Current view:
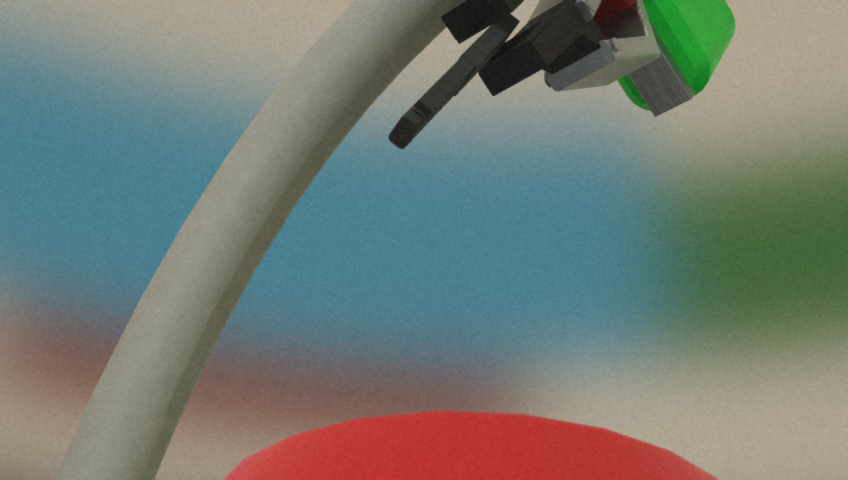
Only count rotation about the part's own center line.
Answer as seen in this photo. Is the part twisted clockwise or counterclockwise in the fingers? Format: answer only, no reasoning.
counterclockwise

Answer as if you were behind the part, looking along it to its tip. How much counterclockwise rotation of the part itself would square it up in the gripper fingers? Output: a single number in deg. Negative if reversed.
21

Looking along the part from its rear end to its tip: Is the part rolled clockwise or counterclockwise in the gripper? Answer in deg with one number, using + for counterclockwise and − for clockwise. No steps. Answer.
-21

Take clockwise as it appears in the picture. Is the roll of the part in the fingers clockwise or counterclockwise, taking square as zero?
counterclockwise
